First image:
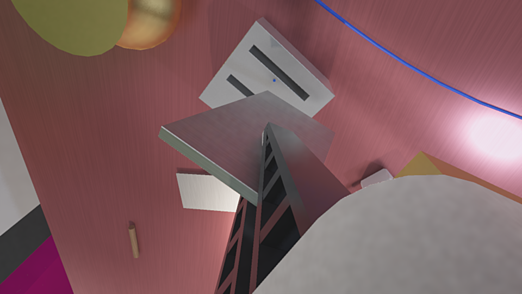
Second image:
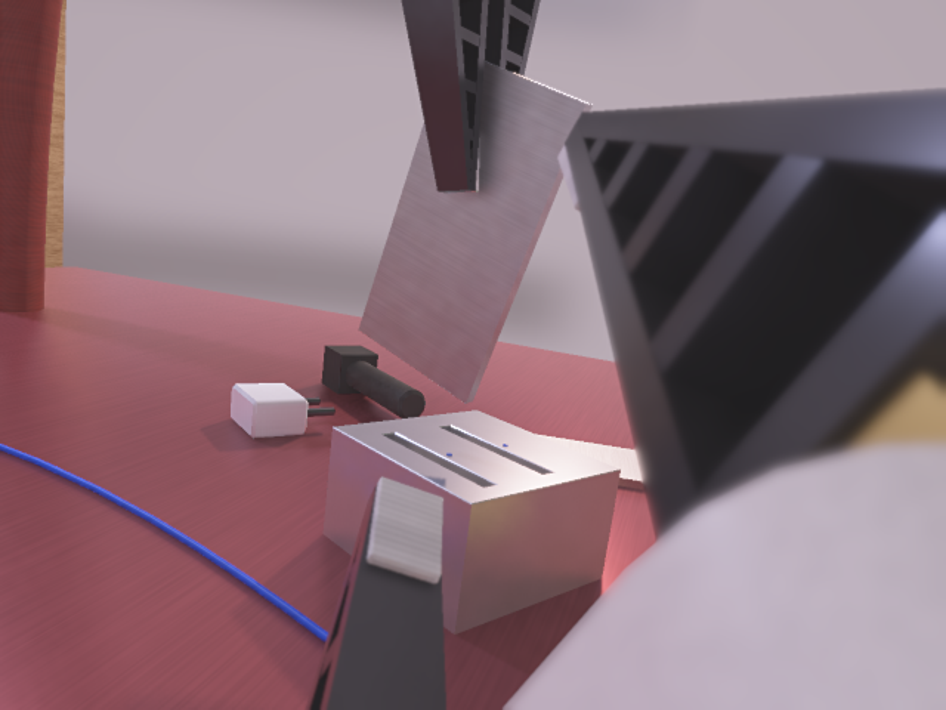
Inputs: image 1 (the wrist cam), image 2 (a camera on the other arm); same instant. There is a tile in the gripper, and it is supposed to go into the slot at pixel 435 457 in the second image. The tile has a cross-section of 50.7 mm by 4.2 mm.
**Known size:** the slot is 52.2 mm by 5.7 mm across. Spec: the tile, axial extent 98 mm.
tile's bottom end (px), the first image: (299, 113)
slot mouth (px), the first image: (280, 74)
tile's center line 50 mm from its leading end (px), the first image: (275, 134)
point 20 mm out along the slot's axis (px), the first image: (278, 82)
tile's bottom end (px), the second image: (413, 364)
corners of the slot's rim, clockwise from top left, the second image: (381, 434), (395, 432), (497, 484), (483, 487)
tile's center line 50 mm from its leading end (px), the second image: (461, 228)
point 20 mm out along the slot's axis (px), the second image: (442, 398)
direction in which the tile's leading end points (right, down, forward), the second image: [-0.33, 0.86, 0.39]
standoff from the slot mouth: 25 mm
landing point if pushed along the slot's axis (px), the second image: (405, 435)
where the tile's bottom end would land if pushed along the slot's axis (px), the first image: (298, 100)
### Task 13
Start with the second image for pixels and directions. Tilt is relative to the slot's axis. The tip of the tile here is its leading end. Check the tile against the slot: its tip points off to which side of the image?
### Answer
Left
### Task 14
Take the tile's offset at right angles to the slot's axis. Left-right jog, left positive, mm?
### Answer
-11 mm
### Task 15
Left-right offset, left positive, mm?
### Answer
11 mm
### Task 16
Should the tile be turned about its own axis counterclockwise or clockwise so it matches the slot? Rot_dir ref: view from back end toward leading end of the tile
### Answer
clockwise
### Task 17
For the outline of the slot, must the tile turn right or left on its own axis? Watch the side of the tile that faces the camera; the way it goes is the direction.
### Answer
left
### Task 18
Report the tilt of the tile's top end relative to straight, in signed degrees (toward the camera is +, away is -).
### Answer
+13°
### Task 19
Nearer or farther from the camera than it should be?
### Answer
farther
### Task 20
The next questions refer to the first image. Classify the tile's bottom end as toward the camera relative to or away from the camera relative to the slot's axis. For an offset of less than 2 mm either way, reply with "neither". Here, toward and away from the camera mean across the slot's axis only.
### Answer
away
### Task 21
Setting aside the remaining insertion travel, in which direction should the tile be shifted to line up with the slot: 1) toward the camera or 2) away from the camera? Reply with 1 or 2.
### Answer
1
